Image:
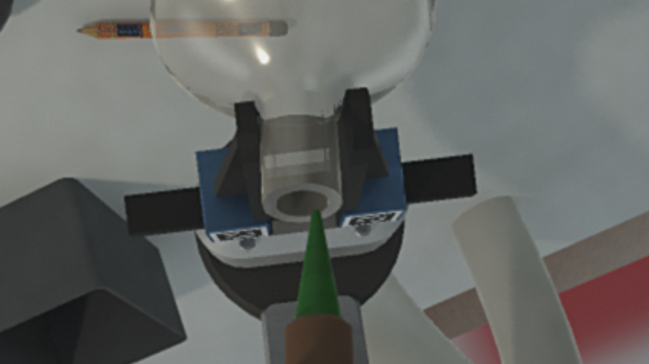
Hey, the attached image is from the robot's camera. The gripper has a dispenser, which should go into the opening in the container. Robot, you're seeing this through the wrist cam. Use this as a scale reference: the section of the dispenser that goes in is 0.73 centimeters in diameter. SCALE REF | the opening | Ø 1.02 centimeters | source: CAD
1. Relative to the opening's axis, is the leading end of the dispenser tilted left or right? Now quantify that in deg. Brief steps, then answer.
Leading end at [316, 212]
20 mm back along its center line: [318, 332]
If it were straight, that would be at [323, 333]
The difference has a component of 4.6 px left
At about 6.7 px/mm, that's 4.6 / 6.7 = 0.7 mm
Its tail end leans asin(0.7 / 20) = 2° that way, so its leading end points right
So: right, 2°
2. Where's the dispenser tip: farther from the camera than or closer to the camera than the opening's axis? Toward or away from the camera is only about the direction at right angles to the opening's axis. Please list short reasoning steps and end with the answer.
Leading end at [316, 212], opening at [302, 203]
Gap along the axis ≈ 12.6 mm
Pushed straight in, it lands at [312, 141]
Its miss has a component of 61.4 px closer to the camera
Scale that way ≈ 2.96 px/mm
Offset = 61.4 / 2.96 = 20.7 mm
So: closer
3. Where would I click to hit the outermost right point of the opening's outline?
[329, 202]
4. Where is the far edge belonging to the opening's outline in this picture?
[303, 216]
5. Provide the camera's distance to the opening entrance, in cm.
14.0 cm
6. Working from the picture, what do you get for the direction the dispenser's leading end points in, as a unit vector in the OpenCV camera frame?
[-0.01, -0.96, 0.28]
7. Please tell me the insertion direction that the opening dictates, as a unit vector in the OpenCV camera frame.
[-0.04, -0.96, 0.27]
